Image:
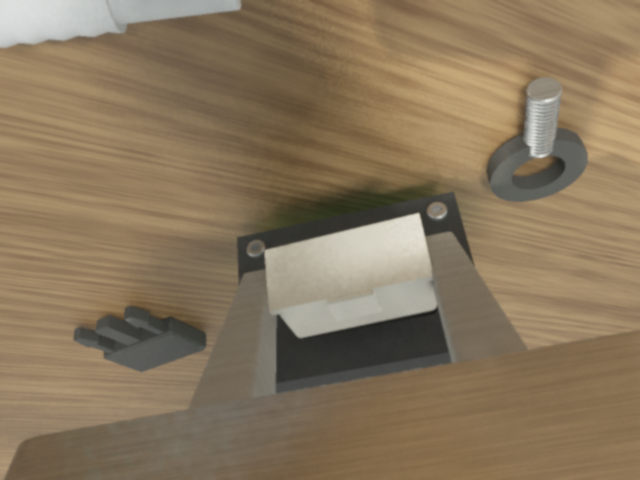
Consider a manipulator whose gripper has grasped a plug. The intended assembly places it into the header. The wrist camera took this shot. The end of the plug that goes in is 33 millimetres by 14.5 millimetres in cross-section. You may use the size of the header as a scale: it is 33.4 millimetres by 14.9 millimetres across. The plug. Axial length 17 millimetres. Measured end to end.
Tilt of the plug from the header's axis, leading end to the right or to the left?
Right
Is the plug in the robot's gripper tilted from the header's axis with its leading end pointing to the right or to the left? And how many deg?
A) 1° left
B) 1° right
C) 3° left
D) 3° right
D
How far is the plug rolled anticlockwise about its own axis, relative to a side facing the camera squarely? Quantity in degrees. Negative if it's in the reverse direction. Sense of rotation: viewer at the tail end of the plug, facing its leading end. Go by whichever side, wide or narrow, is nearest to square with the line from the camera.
-16
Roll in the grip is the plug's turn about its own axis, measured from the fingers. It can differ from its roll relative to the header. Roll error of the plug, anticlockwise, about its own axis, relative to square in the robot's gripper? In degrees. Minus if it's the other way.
0
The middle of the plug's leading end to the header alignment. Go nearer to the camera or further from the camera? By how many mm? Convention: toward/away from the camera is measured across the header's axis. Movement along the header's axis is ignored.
Further, 2.2 mm
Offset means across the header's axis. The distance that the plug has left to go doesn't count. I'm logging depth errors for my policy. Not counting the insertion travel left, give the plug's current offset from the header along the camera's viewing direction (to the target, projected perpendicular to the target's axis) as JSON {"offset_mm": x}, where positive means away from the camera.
{"offset_mm": -2.2}
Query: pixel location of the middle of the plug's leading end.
[361, 296]
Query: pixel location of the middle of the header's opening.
[363, 298]
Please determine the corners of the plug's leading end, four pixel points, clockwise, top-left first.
[291, 284], [425, 253], [438, 309], [296, 339]
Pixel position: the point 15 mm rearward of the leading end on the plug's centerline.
[346, 266]
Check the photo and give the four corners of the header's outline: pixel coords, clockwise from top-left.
[294, 284], [426, 258], [438, 313], [299, 339]
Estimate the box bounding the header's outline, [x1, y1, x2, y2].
[294, 258, 438, 339]
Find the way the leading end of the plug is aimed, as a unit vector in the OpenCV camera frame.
[0.26, 0.49, 0.83]
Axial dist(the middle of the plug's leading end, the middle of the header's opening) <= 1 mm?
No
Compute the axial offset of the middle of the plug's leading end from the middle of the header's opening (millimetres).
6.0 mm
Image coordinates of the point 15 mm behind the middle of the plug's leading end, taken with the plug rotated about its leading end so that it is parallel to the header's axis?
[350, 265]
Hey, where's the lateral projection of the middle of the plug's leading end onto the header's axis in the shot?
[359, 287]
